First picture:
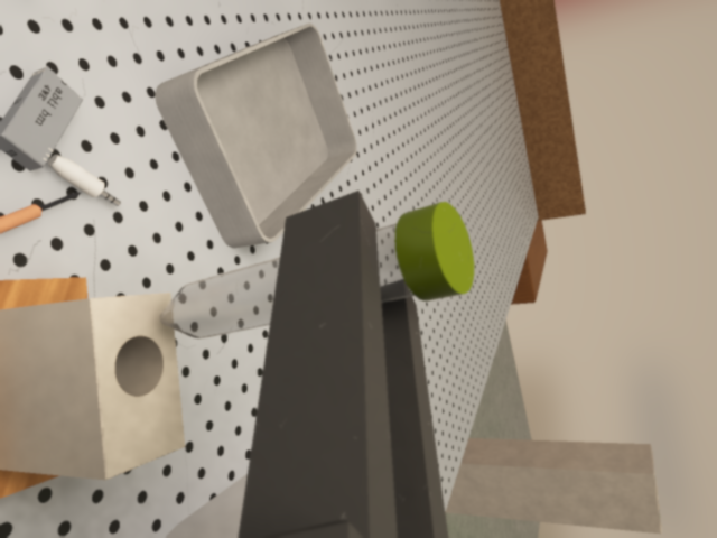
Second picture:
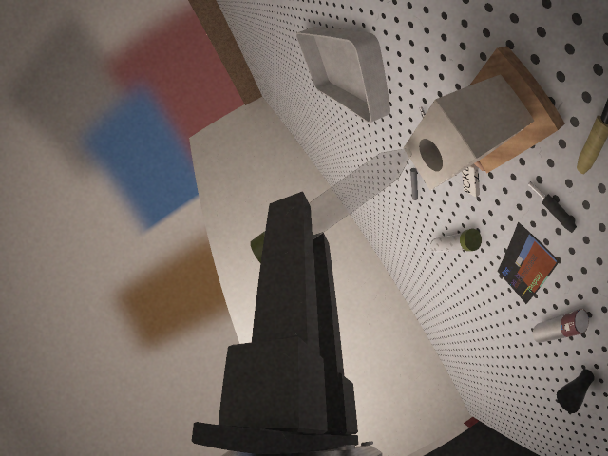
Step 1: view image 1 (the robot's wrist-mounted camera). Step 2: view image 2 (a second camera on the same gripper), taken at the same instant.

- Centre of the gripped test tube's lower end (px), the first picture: (165, 318)
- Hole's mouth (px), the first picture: (140, 365)
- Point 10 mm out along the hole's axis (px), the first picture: (160, 365)
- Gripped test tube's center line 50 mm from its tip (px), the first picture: (260, 295)
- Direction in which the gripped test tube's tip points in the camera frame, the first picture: [-0.82, 0.20, 0.53]
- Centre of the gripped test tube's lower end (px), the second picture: (409, 151)
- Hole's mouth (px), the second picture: (430, 155)
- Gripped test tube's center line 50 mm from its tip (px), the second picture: (350, 193)
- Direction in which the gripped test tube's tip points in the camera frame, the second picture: [0.81, -0.58, -0.10]
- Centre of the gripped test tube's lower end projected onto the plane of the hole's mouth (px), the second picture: (412, 150)
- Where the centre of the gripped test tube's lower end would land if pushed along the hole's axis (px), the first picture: (161, 318)
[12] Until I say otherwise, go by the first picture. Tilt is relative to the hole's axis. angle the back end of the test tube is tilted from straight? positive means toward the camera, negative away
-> +6°
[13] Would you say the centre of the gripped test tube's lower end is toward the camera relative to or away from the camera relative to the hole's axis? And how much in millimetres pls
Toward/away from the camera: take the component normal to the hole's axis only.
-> Away, 10.2 mm
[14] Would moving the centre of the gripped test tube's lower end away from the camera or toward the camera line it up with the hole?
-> Toward
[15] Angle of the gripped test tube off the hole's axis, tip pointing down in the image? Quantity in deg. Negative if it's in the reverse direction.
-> 5
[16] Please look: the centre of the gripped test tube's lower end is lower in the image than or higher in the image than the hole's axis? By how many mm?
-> Higher, 16.9 mm
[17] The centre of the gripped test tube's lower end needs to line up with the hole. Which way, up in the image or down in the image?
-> Down
